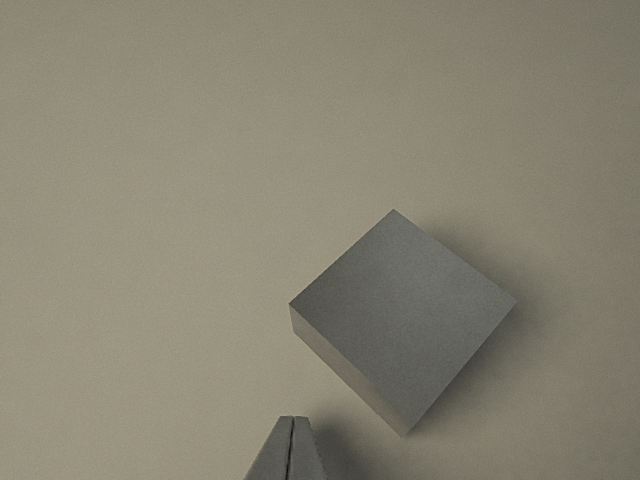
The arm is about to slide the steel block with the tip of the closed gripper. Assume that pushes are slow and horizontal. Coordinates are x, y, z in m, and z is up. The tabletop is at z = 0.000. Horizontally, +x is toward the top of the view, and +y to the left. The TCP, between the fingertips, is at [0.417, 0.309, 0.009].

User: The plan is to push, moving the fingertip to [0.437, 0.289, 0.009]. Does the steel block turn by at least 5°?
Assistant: No.

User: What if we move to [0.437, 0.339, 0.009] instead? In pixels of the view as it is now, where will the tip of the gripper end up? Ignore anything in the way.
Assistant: [202, 358]

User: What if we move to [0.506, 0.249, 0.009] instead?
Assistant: [455, 181]
